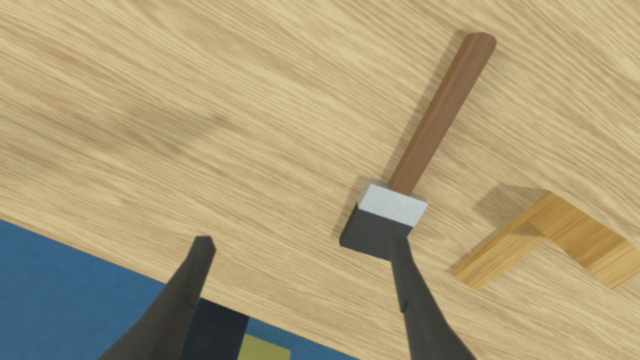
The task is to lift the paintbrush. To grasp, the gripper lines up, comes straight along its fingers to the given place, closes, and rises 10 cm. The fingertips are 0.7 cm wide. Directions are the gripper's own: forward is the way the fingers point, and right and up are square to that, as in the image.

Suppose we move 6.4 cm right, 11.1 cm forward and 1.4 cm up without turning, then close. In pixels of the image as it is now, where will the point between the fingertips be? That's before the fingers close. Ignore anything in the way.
(405, 98)

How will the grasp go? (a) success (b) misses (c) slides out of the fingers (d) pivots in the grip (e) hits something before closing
b
